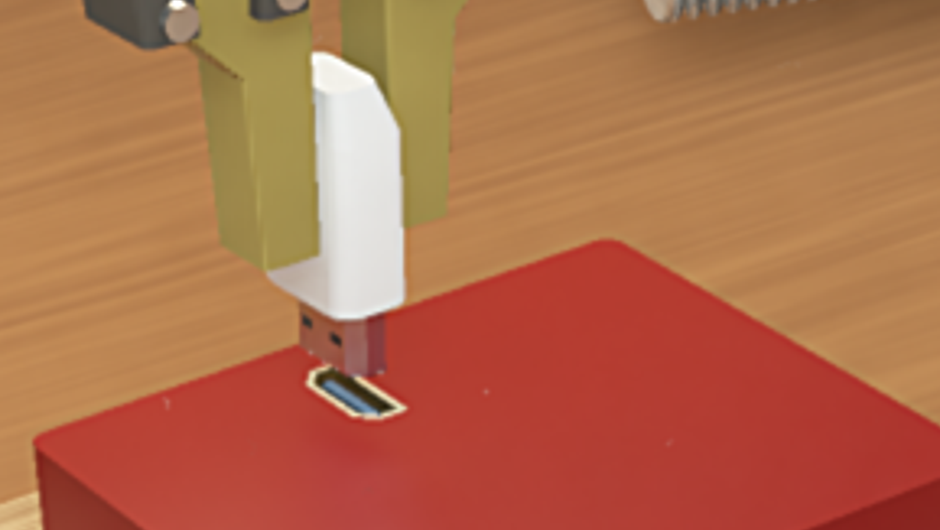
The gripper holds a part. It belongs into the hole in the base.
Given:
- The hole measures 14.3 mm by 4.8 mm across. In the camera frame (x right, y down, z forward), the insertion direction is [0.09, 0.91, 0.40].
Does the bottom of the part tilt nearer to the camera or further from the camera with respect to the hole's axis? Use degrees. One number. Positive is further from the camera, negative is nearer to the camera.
-1
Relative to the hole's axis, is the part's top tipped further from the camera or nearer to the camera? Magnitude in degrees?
1° further
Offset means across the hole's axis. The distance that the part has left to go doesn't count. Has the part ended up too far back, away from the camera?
No
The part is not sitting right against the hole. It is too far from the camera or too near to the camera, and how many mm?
Too near to the camera, by 2 mm.
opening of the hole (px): [350, 393]
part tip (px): [338, 357]
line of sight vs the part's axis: 64°
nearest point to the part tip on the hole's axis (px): [347, 348]
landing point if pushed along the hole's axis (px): [341, 402]
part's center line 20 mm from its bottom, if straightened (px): [327, 208]
